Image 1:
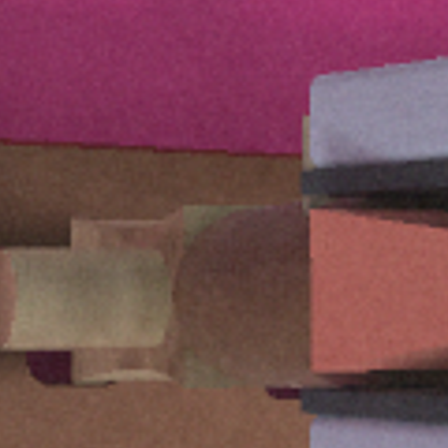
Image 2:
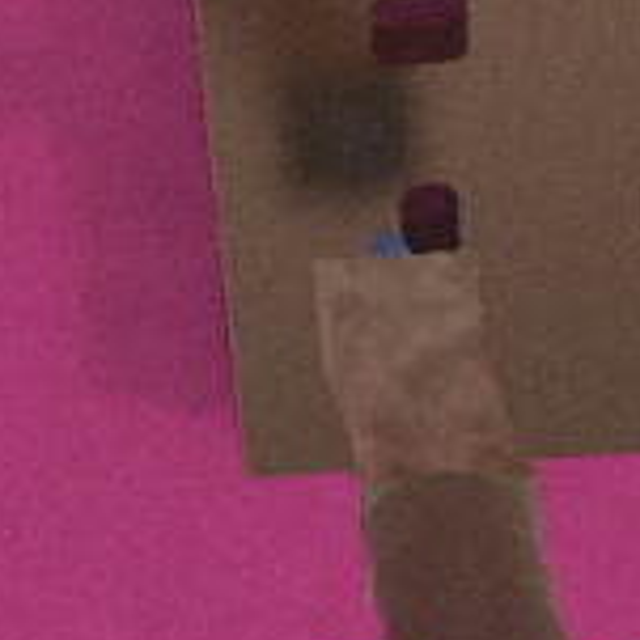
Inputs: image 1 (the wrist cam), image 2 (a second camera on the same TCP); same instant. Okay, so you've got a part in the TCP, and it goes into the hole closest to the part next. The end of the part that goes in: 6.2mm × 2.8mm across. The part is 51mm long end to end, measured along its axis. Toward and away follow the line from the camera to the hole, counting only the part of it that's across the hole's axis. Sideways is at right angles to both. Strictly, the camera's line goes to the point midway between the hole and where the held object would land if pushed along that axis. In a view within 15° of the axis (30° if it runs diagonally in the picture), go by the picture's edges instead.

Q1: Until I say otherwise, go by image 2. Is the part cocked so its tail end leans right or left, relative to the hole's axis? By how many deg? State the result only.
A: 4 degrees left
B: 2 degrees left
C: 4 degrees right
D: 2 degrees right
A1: B

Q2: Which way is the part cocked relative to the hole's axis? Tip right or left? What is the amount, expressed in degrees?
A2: 2 degrees right

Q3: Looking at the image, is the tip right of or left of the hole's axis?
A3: left

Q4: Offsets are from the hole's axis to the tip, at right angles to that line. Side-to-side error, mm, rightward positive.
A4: -3.3 mm

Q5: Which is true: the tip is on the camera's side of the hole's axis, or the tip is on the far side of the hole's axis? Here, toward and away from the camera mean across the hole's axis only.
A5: camera's side

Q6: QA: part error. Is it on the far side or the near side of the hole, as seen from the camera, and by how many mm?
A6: Near side, 1.8 mm

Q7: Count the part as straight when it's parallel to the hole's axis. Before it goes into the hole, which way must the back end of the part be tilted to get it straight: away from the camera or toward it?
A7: The back end must be tilted 3° toward the camera.
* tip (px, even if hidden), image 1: (118,301)
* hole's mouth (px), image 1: (78,355)
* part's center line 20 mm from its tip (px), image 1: (255,296)
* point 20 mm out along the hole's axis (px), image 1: (223,369)
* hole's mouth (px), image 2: (431,224)
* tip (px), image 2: (384,250)
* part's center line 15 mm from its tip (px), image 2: (427,440)
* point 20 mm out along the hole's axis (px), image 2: (505,465)
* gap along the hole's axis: 3.2 mm
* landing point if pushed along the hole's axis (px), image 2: (374,215)
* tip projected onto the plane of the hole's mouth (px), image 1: (97,300)
